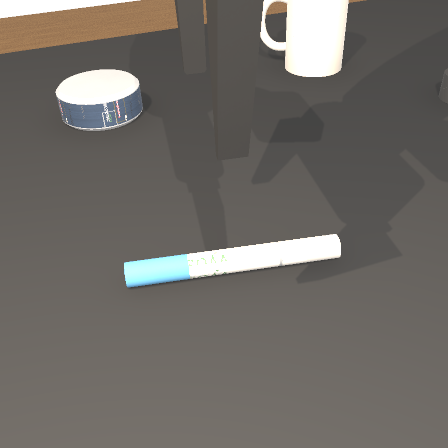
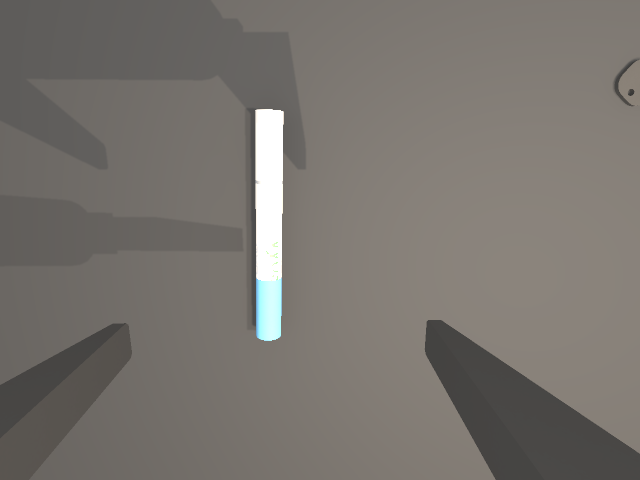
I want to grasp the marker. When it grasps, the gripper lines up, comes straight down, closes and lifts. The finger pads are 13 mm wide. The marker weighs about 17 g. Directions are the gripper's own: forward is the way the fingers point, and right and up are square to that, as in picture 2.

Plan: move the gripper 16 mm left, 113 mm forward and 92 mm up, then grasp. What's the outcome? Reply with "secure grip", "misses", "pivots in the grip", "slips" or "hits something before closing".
misses

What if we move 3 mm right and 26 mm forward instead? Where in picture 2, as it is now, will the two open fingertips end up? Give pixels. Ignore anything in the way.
(167, 307) and (412, 304)

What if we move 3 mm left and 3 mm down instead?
(122, 346) and (416, 343)

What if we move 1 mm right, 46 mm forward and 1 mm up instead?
(179, 286) and (396, 285)

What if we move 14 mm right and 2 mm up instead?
(173, 333) and (468, 329)
